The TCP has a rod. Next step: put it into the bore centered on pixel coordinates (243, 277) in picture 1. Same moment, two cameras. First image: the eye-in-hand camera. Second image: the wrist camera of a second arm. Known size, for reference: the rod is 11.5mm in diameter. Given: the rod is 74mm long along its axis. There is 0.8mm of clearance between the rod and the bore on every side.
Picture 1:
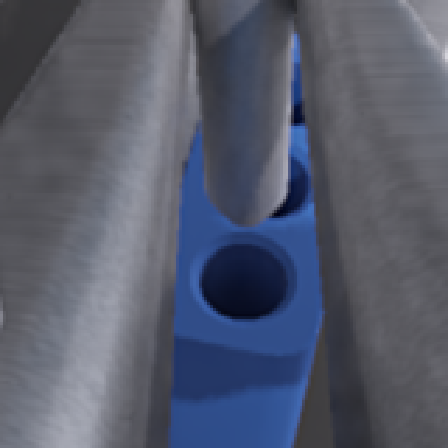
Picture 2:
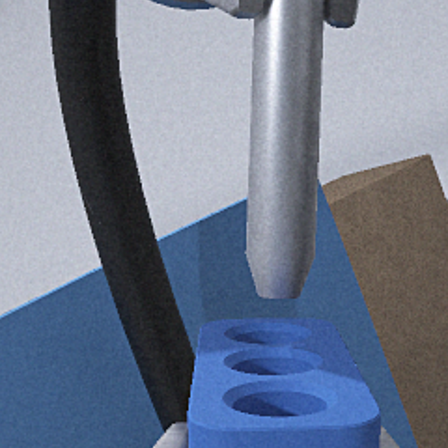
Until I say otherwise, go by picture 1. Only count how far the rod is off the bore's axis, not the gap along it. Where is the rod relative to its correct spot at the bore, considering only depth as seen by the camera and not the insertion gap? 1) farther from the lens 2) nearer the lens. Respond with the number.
1
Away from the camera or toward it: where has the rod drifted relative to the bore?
Away from it
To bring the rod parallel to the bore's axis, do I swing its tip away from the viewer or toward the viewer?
Toward
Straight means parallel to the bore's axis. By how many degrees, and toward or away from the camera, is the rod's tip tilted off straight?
3 degrees, away from the camera.
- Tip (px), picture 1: (246, 206)
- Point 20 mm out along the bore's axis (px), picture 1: (249, 211)
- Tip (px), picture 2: (279, 295)
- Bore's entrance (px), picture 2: (267, 332)
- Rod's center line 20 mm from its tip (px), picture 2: (283, 176)
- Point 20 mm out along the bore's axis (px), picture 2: (267, 221)
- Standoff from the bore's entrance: 8.2 mm
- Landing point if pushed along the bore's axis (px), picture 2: (279, 343)
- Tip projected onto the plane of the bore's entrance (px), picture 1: (244, 233)
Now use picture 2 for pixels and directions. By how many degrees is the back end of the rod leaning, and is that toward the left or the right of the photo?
2°, toward the right.
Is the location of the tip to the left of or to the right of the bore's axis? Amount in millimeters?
1.9 mm right
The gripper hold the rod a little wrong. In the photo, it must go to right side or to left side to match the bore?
Left side
